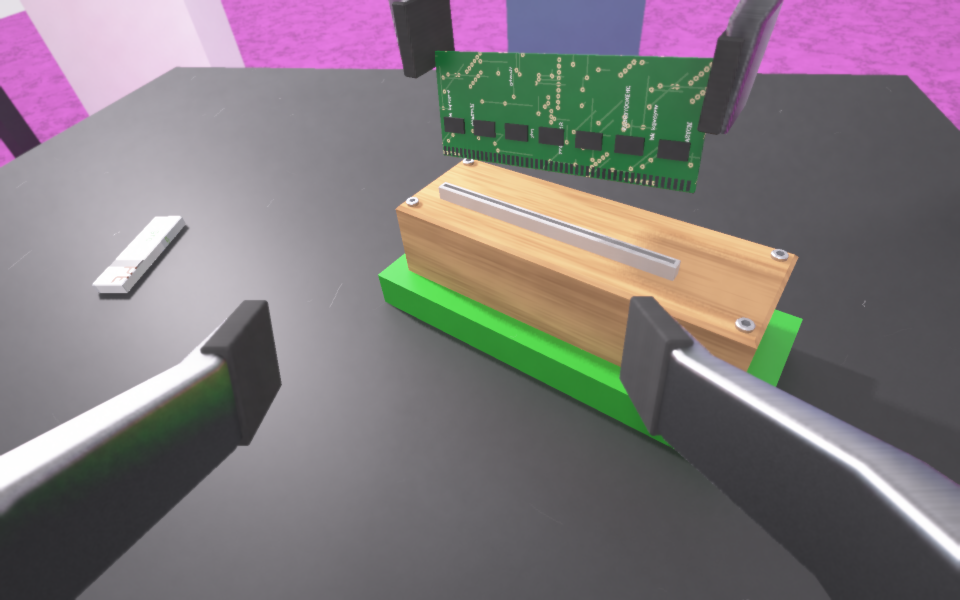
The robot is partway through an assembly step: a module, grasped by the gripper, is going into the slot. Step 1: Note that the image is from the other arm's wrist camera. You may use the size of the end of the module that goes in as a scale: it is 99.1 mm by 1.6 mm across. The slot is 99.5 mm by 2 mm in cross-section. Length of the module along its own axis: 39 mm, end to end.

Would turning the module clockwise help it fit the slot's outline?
Yes.
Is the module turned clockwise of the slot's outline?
No.
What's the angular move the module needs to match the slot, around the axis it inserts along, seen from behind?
3 degrees clockwise
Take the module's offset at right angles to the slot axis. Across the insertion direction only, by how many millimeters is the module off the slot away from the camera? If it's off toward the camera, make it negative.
+5.4 mm
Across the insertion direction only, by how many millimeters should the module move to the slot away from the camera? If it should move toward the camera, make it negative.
-5.4 mm
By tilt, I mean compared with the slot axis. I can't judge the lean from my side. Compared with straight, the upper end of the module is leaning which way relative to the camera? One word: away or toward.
away
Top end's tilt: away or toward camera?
away
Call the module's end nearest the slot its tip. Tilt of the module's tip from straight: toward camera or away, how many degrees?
Toward, 11°
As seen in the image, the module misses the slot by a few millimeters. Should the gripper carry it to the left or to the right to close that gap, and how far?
To the left, 2.3 mm
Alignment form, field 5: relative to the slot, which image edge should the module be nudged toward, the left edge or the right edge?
Left edge
